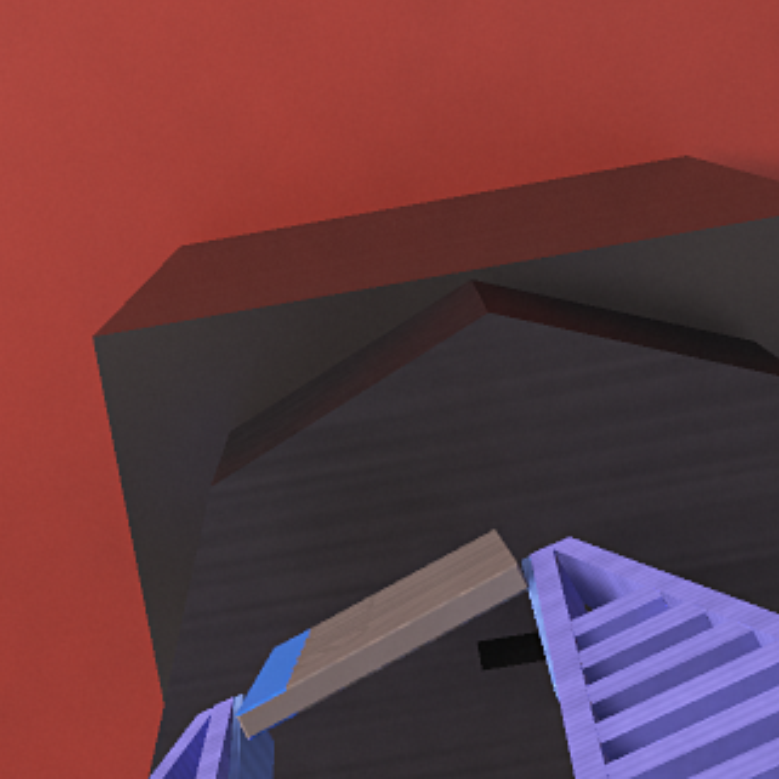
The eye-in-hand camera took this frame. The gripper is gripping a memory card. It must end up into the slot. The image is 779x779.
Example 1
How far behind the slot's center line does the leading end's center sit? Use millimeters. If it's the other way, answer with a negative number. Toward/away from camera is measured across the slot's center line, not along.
-11.4
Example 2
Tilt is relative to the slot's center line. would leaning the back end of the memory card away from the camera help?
yes
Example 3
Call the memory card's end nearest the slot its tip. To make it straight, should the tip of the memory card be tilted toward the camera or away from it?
The tip should be tilted 13° toward the camera.
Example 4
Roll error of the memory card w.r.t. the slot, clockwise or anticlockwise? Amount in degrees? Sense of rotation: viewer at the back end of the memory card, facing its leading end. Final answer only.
18 deg anticlockwise
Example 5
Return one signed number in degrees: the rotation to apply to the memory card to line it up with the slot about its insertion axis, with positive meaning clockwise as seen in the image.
18
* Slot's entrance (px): (602, 636)
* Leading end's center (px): (389, 598)
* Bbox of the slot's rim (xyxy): [476, 601, 728, 670]
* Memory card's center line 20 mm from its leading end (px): (386, 628)
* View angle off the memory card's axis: 7 deg
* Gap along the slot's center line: 7.1 mm
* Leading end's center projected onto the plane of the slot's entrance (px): (388, 573)
